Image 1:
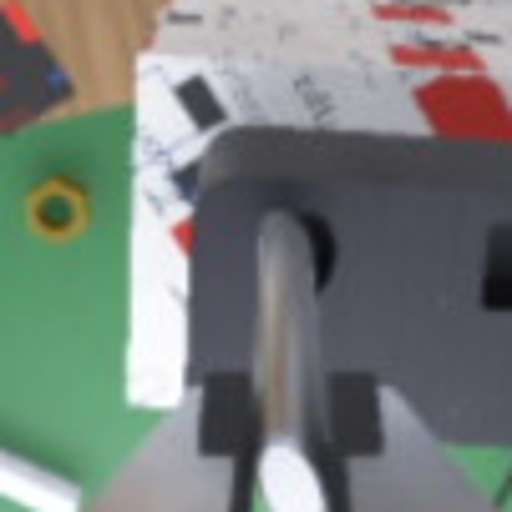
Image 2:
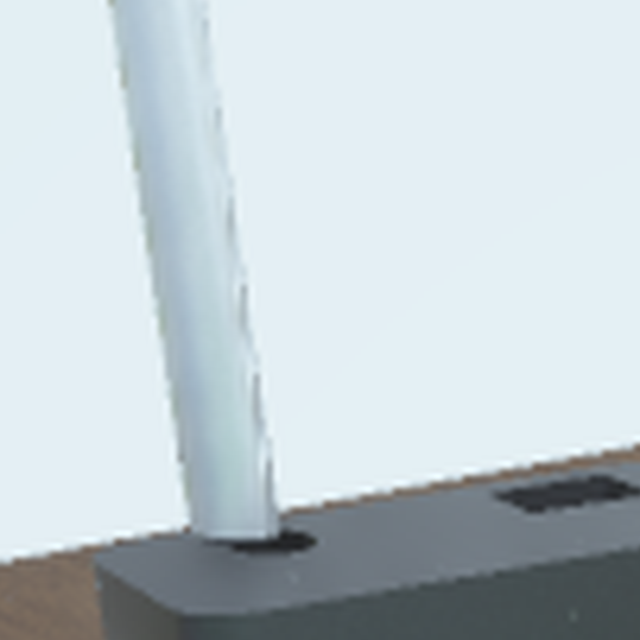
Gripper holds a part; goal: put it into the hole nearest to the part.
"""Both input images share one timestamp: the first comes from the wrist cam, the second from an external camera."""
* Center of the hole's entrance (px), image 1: (307, 255)
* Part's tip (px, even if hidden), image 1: (286, 245)
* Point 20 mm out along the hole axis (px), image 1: (310, 297)
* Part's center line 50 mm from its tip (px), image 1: (288, 366)
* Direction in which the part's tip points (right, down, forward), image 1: [-0.01, -0.46, 0.89]
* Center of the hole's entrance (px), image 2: (271, 542)
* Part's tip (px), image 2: (236, 538)
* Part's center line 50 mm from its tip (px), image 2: (171, 103)
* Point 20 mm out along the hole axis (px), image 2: (247, 373)
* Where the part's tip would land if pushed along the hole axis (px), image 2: (237, 544)
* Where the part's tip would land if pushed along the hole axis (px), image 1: (286, 244)
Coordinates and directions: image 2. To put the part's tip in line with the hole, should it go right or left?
Right
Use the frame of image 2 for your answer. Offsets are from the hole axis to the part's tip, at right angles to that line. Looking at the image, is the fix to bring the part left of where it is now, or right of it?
The fix is to bring it right.
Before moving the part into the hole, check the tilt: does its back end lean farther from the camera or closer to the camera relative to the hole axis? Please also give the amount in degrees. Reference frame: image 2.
0°
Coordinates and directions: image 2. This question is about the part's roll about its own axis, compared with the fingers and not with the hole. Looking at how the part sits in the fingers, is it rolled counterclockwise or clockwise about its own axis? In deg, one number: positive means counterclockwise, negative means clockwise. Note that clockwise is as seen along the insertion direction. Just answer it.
+20
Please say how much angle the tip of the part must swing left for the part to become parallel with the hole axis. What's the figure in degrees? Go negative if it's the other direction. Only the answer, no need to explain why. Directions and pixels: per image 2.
0
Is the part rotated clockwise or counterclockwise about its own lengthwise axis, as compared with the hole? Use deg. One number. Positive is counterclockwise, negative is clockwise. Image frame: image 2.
+24
